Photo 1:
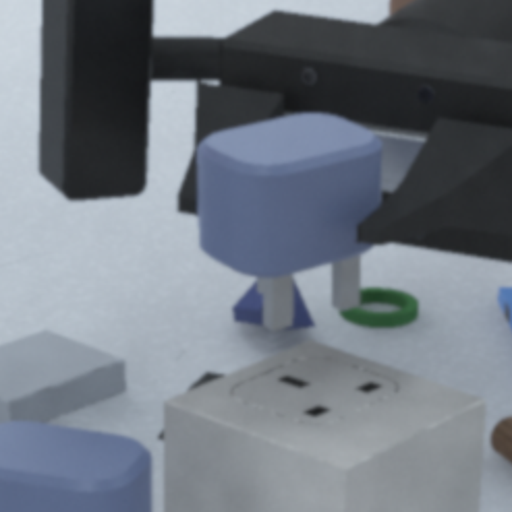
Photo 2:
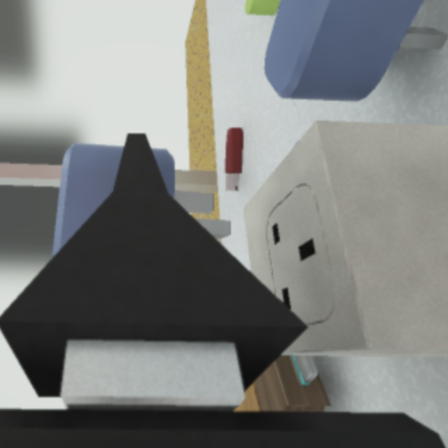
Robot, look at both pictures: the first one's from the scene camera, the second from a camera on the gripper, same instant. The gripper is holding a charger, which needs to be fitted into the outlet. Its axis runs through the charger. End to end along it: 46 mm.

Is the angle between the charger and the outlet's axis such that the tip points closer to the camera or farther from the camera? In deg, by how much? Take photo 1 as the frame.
Farther, 2.1°
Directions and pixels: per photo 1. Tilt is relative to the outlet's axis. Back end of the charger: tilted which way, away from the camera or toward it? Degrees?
Toward the camera, 2.1°
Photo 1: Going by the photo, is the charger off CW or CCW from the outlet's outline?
It's off 12.6° CW.
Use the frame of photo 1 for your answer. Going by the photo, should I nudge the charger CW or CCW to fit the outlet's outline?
Nudge it 12.6° CCW.
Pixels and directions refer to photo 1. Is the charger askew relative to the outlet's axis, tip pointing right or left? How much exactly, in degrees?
Right, 1.1°
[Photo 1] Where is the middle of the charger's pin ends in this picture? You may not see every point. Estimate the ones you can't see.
(289, 305)
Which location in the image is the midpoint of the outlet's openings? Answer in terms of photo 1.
(315, 389)
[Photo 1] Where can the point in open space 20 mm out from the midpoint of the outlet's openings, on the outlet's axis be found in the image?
(317, 319)
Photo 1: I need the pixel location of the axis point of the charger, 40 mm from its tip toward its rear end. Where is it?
(290, 159)
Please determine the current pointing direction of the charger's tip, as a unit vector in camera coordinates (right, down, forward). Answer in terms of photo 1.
[-0.05, 0.88, 0.47]
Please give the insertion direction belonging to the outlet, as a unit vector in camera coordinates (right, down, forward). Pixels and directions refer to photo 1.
[-0.07, 0.90, 0.44]
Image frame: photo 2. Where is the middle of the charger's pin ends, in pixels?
(220, 233)
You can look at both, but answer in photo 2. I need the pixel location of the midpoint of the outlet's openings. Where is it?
(294, 257)
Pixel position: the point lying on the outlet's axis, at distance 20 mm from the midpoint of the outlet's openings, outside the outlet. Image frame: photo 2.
(229, 255)
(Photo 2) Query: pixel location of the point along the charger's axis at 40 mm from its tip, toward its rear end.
(85, 224)
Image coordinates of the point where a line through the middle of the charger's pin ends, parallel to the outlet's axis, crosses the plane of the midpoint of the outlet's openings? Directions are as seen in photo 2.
(299, 235)
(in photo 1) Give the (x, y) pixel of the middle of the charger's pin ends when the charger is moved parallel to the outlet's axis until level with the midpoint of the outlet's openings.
(287, 389)
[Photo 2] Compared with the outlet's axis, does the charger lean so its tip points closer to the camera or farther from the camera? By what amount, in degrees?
Closer, 1.2°
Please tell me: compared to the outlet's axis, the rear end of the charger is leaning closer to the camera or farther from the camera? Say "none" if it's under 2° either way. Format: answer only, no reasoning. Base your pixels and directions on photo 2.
none
